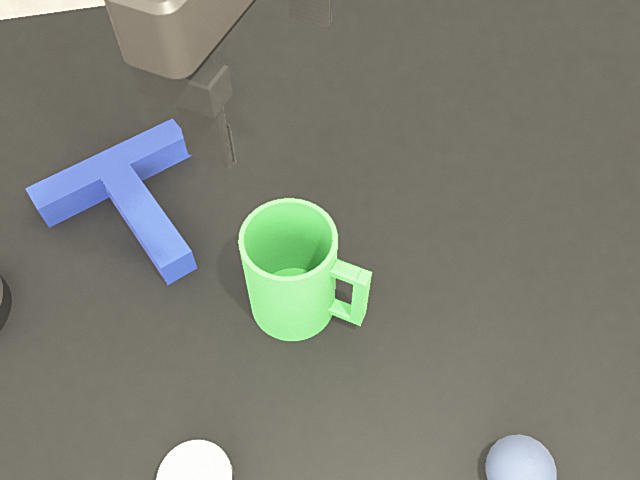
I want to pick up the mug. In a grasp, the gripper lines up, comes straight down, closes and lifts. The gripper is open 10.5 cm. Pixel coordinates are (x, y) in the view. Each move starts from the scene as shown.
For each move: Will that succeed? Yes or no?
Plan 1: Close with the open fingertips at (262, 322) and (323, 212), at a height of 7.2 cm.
Yes
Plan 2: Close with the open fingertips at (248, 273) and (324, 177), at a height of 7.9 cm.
No
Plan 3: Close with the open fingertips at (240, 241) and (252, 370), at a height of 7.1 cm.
No
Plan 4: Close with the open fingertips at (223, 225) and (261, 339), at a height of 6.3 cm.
No
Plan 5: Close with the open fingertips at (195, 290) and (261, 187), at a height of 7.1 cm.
No
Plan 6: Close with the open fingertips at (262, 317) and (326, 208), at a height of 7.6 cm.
Yes
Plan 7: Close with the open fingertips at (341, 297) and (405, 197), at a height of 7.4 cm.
Yes
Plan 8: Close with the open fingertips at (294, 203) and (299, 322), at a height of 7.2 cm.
Yes
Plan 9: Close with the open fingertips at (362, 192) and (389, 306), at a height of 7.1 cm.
No
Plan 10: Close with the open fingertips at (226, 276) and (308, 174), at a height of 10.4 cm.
No
